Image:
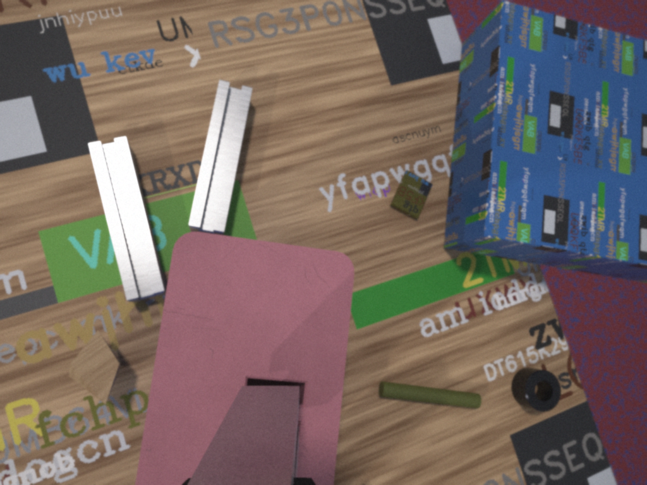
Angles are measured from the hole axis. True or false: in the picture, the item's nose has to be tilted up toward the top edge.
False
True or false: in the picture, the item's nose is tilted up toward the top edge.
True
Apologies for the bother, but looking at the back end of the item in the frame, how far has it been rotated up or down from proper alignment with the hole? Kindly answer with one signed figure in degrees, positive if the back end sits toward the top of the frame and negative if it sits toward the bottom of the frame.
-6°
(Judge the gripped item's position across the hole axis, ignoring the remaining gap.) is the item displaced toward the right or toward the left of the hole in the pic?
toward the left
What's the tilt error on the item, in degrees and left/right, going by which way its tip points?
11° right
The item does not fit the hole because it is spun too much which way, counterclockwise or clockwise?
counterclockwise
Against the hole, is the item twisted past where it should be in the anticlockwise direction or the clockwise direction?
anticlockwise
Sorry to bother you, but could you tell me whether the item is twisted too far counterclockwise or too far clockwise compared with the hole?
Counterclockwise
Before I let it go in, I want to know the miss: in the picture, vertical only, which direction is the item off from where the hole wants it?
Up
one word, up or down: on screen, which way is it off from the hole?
up
